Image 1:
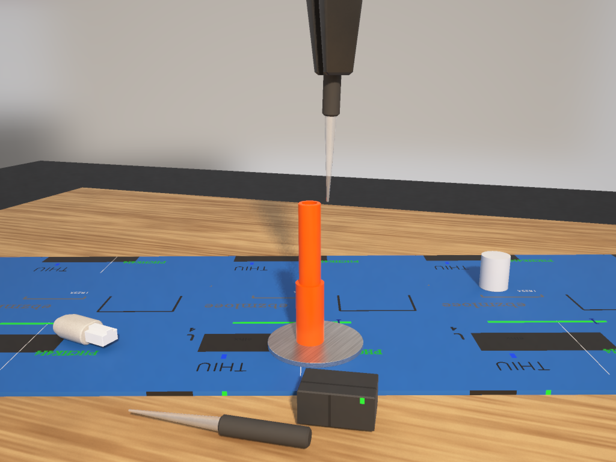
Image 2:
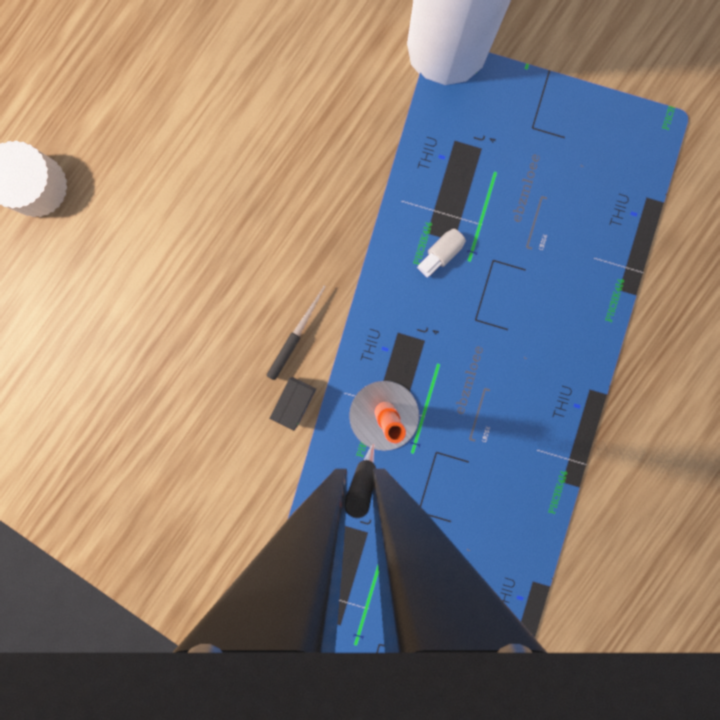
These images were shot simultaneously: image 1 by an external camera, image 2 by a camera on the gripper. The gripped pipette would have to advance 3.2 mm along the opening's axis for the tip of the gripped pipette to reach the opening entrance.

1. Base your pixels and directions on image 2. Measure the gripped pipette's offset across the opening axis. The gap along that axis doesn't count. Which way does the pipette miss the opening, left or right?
left

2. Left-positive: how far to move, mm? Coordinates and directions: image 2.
-13.2 mm

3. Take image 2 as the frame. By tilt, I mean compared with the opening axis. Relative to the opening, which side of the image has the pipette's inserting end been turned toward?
Right

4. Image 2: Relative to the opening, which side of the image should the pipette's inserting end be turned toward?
Left

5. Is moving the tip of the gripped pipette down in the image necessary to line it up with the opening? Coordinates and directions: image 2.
No

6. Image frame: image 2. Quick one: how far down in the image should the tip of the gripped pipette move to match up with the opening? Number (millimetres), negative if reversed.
-6.4

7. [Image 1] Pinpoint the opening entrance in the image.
(309, 202)

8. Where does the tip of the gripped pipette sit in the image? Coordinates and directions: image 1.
(327, 201)

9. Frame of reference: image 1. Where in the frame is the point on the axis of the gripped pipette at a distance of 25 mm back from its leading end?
(329, 156)

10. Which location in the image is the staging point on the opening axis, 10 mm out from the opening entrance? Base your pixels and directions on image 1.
(309, 185)

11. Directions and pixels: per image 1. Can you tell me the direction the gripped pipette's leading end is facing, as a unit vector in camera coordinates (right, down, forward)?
[-0.02, 0.93, 0.36]

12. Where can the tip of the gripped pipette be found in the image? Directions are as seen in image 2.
(373, 444)

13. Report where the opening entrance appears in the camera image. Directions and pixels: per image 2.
(395, 432)

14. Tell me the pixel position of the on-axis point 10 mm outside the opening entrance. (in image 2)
(397, 436)

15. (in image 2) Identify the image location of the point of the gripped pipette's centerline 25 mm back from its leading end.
(370, 456)

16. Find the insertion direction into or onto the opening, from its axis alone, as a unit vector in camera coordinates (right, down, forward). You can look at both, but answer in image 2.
[0.00, 0.00, 1.00]

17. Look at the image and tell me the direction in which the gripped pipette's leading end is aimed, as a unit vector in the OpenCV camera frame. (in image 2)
[0.10, 0.00, 0.99]

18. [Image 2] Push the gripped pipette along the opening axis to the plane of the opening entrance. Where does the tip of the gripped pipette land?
(373, 443)

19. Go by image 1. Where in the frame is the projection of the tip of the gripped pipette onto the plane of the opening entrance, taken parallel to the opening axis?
(327, 207)

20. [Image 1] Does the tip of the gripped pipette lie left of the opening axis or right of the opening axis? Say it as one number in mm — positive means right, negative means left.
10.1

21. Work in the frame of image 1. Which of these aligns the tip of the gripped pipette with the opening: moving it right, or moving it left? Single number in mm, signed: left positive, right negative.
10.1

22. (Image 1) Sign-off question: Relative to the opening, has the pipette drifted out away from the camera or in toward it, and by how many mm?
In toward the camera, 10.7 mm
